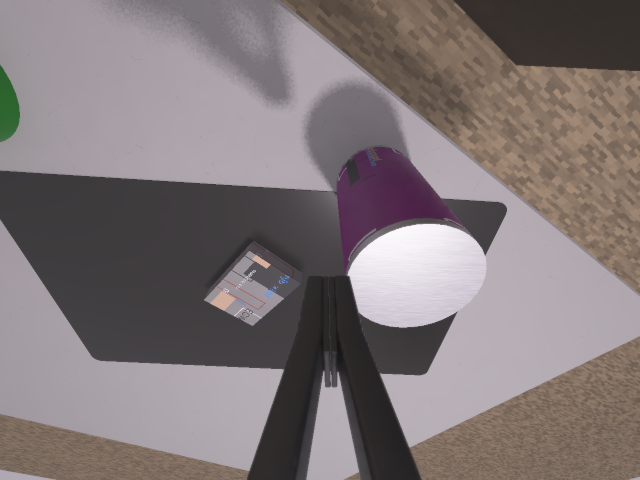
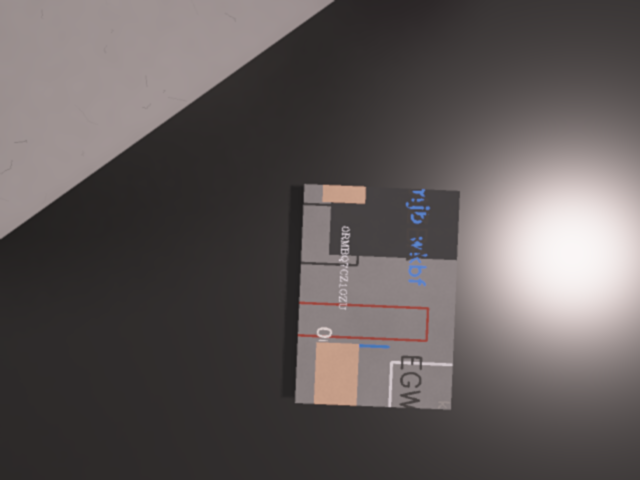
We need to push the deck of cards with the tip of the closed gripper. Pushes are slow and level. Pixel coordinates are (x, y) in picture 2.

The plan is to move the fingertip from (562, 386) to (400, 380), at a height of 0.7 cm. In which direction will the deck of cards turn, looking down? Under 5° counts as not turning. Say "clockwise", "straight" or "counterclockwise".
clockwise
